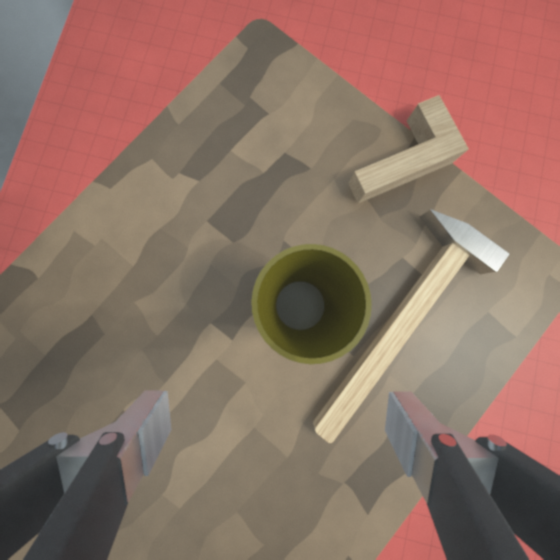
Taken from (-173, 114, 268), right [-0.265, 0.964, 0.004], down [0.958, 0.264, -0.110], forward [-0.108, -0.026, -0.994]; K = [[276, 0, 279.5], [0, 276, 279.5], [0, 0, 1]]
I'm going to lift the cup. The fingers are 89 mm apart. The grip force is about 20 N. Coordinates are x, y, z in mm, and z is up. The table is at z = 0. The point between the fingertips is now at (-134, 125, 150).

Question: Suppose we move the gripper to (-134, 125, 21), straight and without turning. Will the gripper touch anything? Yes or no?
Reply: No

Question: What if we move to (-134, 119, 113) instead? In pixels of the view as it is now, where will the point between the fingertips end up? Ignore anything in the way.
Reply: (267, 382)

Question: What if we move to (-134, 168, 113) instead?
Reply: (354, 407)
